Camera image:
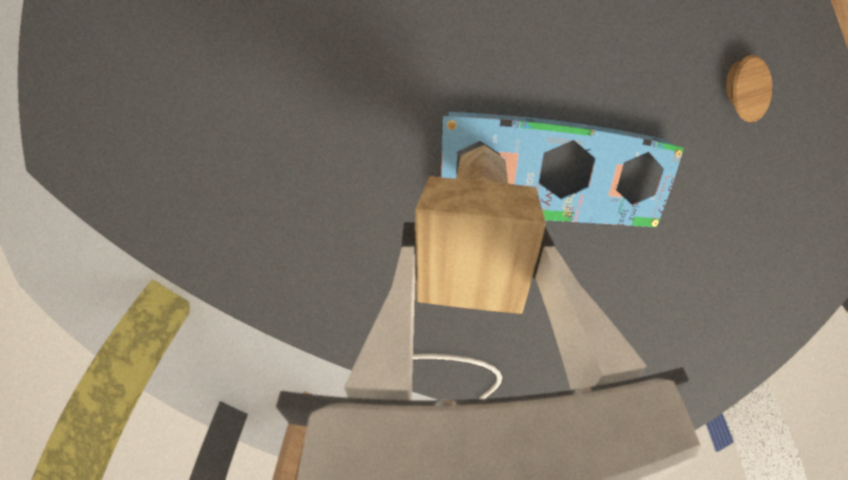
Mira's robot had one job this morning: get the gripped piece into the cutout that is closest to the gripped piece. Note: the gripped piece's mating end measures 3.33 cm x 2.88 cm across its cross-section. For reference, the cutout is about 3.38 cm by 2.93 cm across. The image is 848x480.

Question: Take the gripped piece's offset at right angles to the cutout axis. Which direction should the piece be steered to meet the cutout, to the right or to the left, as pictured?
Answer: It should be steered to the left.
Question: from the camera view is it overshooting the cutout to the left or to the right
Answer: to the right
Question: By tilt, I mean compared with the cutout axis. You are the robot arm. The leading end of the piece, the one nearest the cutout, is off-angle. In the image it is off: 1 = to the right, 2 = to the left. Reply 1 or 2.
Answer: 1
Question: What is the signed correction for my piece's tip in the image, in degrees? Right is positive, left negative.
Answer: -7°
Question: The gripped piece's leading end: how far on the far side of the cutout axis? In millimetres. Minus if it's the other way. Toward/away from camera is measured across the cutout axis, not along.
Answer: 0.7
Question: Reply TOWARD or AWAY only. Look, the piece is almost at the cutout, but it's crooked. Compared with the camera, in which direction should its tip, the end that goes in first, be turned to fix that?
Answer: TOWARD
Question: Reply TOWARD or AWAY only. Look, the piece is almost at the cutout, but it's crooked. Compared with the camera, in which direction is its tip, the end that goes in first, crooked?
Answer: AWAY
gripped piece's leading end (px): [482, 168]
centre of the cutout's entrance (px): [478, 164]
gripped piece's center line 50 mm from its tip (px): [480, 203]
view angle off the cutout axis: 22 degrees
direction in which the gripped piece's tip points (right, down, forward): [0.18, -0.56, 0.81]
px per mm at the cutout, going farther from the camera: 1.4
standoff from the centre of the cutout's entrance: 8.3 mm
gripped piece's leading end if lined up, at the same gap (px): [479, 168]
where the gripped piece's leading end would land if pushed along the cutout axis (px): [481, 164]
